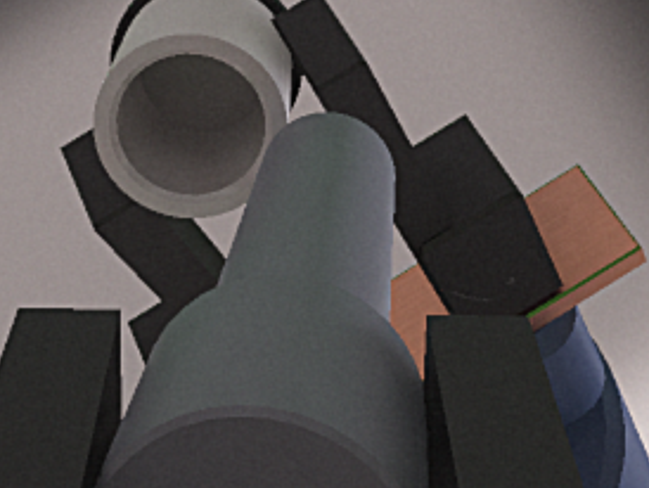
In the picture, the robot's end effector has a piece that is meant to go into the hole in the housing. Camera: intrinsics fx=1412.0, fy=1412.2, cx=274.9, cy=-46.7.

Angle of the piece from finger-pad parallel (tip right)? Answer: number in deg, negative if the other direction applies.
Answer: 5
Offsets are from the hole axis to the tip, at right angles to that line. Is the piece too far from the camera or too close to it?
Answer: Too far from the camera, by 2.7 mm.
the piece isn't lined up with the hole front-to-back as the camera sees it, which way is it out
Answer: back, away from the camera
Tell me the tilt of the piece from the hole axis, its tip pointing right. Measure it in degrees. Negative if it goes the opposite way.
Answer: 4
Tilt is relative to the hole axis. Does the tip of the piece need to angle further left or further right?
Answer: Further left
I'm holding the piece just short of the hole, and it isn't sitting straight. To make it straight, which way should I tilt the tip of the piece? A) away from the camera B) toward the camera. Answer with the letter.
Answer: B
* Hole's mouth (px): (190, 127)
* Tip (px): (327, 177)
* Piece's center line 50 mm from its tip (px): (293, 355)
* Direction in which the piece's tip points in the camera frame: [0.09, -0.14, 0.98]
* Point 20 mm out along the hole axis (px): (173, 192)
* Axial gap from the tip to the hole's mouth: 4.0 mm
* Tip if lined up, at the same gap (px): (187, 139)
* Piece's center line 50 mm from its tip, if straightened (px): (329, 405)
